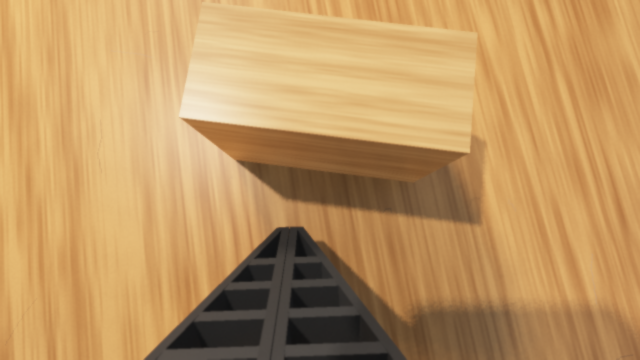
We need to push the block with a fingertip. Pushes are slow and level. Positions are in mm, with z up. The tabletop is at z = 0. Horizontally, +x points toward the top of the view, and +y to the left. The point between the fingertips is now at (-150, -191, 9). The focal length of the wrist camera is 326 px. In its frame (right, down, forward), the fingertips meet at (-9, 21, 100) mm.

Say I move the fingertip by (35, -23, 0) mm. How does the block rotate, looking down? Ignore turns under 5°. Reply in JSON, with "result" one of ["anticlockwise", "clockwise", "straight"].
{"result": "anticlockwise"}
